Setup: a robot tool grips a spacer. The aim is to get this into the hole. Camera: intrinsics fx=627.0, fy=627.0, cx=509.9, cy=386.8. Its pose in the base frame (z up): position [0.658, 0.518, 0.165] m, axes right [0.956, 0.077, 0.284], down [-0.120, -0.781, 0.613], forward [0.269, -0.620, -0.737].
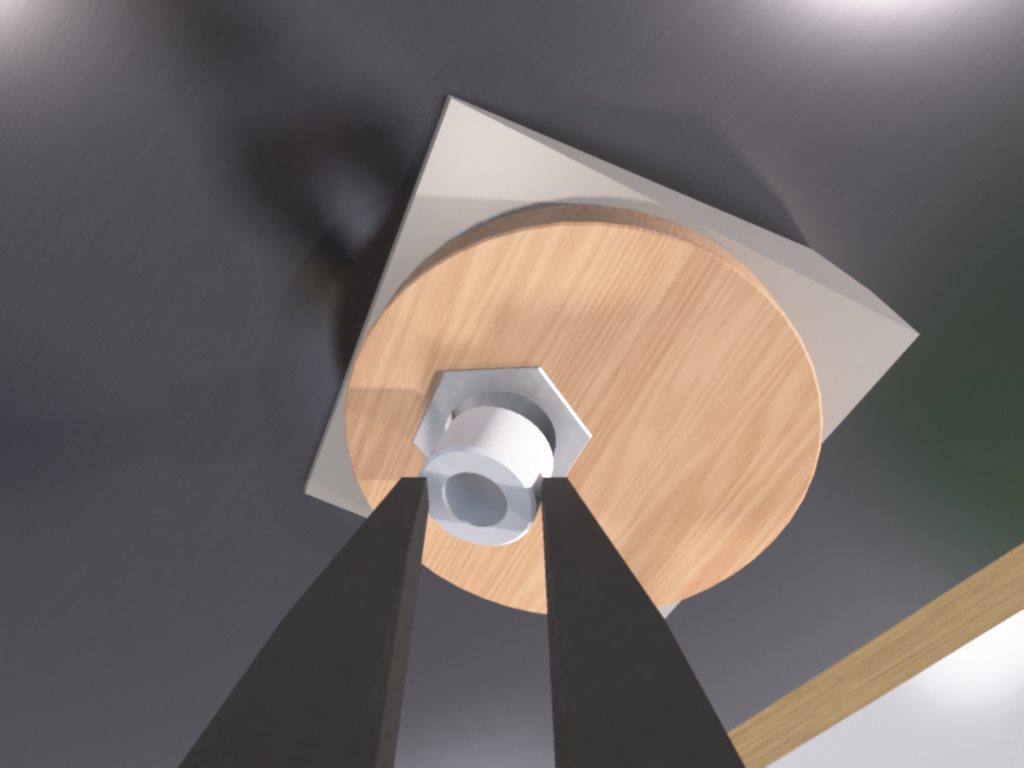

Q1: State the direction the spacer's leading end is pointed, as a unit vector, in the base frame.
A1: [0.54, -0.12, -0.83]
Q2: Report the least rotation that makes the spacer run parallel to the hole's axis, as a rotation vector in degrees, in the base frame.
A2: [-1, 10, -2]
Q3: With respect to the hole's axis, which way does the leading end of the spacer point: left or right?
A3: Right
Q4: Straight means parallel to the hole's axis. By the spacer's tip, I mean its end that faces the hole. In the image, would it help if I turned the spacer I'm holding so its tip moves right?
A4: No
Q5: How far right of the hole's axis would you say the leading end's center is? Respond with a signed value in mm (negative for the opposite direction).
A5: 0.0
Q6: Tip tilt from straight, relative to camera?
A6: 2° toward the camera.
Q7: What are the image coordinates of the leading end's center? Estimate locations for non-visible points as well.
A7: [497, 455]
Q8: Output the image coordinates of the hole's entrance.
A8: [500, 439]
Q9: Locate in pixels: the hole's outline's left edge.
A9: [445, 429]
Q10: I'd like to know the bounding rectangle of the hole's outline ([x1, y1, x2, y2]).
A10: [444, 391, 555, 483]
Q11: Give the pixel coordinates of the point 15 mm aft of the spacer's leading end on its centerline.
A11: [480, 488]
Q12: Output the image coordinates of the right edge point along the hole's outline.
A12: [555, 449]
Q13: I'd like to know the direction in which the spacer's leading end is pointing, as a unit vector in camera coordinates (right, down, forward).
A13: [0.27, -0.48, 0.83]
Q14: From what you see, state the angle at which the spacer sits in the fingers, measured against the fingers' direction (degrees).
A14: 16°
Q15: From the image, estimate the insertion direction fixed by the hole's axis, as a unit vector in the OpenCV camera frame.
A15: [0.09, -0.49, 0.87]
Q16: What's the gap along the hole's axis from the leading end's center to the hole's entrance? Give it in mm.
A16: 7.7 mm
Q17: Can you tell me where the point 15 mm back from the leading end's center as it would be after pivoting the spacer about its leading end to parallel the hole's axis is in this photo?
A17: [491, 489]
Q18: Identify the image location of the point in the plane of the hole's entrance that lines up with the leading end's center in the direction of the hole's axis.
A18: [500, 439]
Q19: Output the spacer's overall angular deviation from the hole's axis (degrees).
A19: 11°
